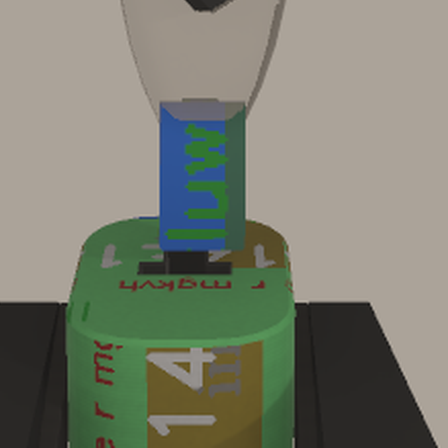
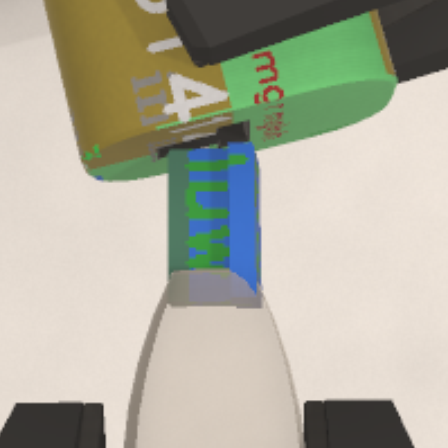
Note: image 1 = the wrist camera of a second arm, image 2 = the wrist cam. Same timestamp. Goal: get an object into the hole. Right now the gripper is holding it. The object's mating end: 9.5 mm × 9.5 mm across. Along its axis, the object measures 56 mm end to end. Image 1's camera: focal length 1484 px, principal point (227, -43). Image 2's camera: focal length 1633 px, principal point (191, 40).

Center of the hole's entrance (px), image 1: (186, 256)
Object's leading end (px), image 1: (200, 244)
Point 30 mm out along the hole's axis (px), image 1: (184, 1)
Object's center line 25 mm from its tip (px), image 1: (201, 25)
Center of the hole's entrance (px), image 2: (203, 142)
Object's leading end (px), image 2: (213, 152)
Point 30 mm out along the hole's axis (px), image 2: (273, 412)
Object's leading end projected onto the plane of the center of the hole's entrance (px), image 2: (209, 137)
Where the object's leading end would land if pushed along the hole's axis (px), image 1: (200, 258)
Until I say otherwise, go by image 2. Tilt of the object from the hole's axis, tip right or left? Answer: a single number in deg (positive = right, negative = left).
14
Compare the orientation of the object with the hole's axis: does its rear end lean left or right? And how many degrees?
Left, 14°
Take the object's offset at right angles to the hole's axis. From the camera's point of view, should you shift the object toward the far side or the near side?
The far side
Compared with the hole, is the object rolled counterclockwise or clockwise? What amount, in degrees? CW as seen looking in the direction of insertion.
Counterclockwise, 4°
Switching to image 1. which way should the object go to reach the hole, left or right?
left
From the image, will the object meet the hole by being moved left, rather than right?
Yes
